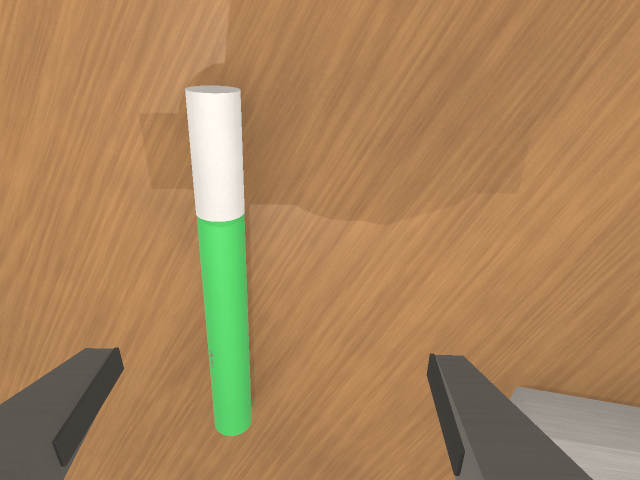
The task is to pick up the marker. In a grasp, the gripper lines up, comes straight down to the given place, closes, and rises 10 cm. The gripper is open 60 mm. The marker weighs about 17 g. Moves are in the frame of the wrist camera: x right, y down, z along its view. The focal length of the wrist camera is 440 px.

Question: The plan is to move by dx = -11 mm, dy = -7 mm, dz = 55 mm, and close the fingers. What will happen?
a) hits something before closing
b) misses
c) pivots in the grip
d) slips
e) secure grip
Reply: b

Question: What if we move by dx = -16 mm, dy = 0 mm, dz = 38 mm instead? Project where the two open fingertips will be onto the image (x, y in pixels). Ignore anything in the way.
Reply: [126, 321] and [338, 325]

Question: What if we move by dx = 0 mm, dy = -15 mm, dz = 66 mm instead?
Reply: [207, 263] and [380, 266]
